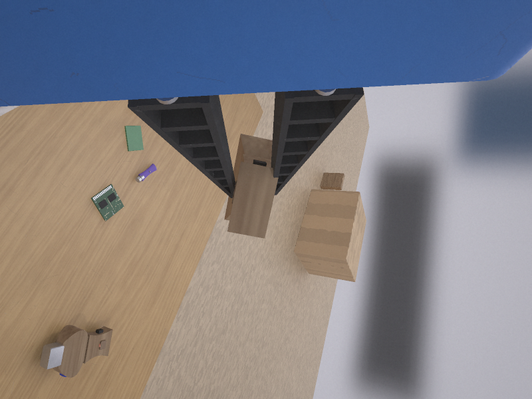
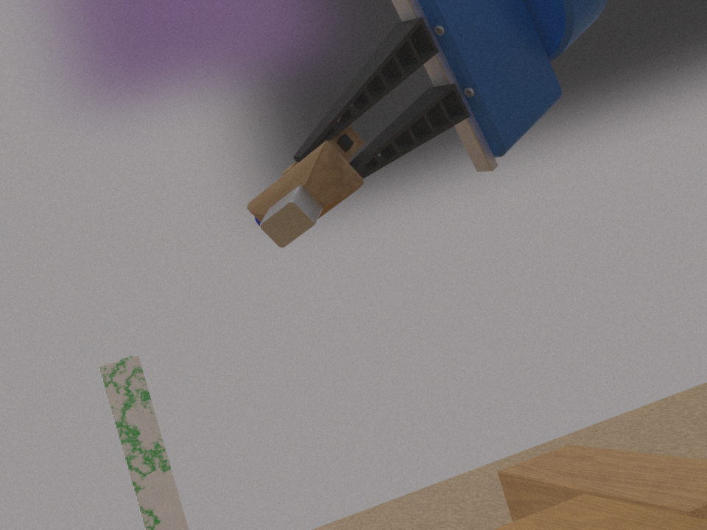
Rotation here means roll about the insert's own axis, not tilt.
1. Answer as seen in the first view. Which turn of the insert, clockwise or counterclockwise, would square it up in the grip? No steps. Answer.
counterclockwise
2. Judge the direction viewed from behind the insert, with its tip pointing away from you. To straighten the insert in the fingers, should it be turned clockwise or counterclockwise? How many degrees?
counterclockwise, 15.1 degrees
